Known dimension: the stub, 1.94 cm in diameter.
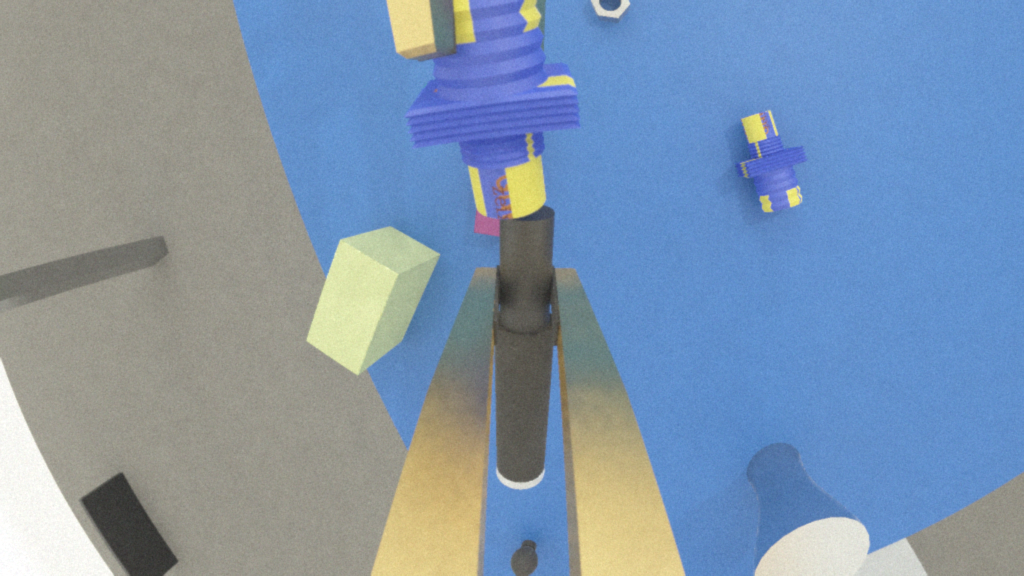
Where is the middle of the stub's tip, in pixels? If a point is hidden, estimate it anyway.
(527, 211)
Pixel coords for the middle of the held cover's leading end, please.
(511, 201)
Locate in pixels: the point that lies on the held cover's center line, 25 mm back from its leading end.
(500, 132)
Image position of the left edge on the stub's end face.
(499, 211)
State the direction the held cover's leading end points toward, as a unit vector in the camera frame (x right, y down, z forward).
[0.13, 0.76, 0.64]
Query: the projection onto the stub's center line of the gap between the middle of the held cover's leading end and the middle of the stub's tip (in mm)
5
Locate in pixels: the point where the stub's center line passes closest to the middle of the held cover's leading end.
(527, 196)
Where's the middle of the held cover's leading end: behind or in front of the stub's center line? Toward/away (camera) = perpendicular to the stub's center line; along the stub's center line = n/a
In front
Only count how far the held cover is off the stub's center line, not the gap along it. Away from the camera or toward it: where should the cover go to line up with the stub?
Away from it
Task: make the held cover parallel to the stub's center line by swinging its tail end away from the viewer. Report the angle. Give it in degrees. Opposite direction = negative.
+11
